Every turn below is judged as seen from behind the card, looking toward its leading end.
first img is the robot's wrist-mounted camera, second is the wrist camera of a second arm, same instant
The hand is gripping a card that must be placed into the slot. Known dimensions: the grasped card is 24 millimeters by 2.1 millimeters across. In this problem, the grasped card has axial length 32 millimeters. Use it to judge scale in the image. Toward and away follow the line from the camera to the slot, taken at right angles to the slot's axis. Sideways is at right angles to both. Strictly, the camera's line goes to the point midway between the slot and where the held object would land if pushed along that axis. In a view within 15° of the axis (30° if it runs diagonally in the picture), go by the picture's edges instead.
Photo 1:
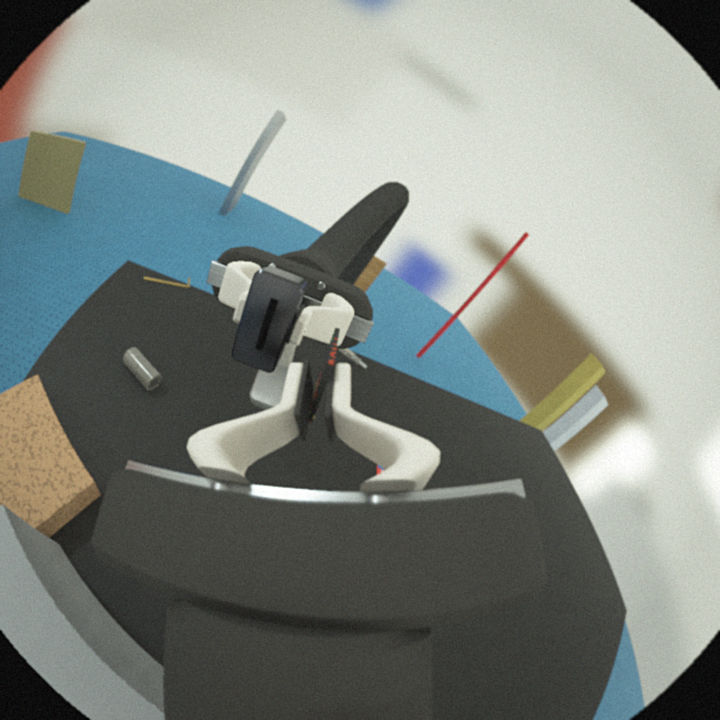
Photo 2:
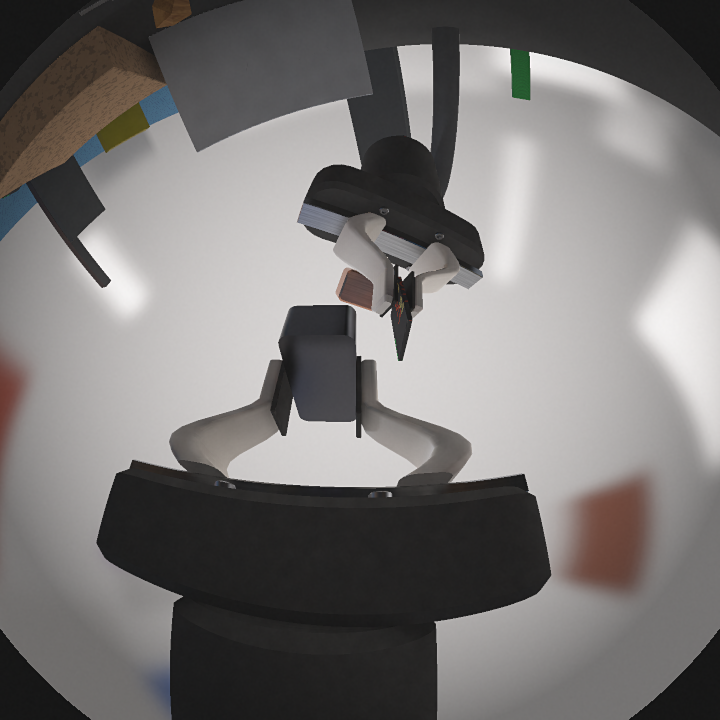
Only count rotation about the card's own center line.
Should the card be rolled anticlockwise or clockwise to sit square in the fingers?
anticlockwise
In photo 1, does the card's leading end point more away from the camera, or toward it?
away
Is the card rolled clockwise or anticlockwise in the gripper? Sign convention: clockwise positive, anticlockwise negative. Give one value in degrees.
19.9
